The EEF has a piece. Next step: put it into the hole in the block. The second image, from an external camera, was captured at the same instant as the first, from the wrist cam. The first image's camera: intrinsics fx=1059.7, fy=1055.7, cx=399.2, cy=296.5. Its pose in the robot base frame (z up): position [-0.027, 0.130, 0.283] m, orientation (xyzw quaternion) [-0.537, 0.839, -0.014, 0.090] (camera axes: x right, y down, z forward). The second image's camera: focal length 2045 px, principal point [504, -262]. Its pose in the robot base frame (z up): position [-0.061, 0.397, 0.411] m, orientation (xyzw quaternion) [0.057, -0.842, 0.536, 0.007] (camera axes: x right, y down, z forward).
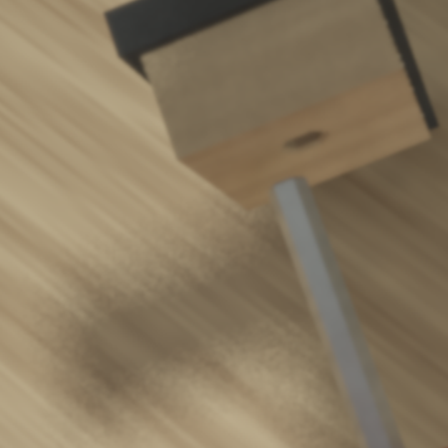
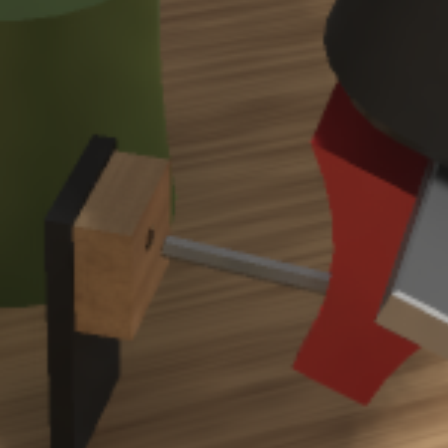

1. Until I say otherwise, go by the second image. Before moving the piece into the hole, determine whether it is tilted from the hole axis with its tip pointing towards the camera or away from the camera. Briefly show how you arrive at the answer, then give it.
If it were straight, the piece would be seen about 76° from end-on
It's seen about 79° from end-on
Its tail end leans 79 - 76 = 3° away from the camera, so its tip points towards the camera
Answer: Towards

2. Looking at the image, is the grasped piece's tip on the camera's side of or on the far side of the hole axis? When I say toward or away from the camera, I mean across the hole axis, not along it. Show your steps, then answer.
The second image: tip at [164, 246], hole at [150, 238]
The first image: tip at [286, 183], hole at [304, 142]
Let g be the gap along the axis, d the offset away from the second image's camera, and s the offset downward in the second image
s ≈ 0.8 mm
In the second image it looks 2.4 mm out along the axis: 0.97 g + 0.24 d = 2.4
In the first image it looks -2.7 mm across the axis (right is positive): 0.83 d - 0.55 s = -2.7
Solving: g = 3.1 mm, d = -2.7 mm
Answer: Camera's side

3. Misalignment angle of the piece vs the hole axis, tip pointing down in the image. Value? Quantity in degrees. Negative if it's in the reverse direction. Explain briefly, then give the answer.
Tip at [164, 246]
20 mm back along its center line: [285, 274]
If it were straight, that would be at [286, 266]
The difference has a component of 8.0 px down in the image
At about 6.6 px/mm, that's 8.0 / 6.6 = 1.2 mm
Its tail end leans asin(1.2 / 20) = 3° that way, so its tip points up in the image
Answer: -3
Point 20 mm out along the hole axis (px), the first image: [382, 355]
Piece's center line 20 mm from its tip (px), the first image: [365, 401]
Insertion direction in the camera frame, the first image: [-0.34, -0.93, 0.16]
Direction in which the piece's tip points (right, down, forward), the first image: [-0.34, -0.93, 0.09]
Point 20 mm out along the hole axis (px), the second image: [271, 258]
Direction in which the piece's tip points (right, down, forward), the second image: [-0.98, -0.20, 0.09]
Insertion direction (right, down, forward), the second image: [-0.98, -0.13, 0.11]
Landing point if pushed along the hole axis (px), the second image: [145, 243]
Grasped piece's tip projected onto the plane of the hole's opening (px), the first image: [274, 150]
